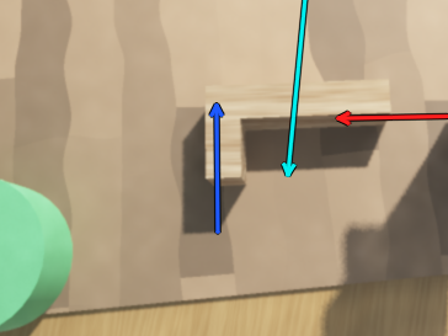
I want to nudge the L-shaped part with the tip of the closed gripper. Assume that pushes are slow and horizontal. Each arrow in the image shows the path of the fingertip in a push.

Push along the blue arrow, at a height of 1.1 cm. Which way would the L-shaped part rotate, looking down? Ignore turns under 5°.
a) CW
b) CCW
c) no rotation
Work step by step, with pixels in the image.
The push goes from (217, 232) to (216, 105).
In the image, it goes mostly up.
The center of mass is at (281, 117).
The push's line passes left of the center of mass.
Pushing up, left of the center of mass, turns it clockwise.
Answer: a
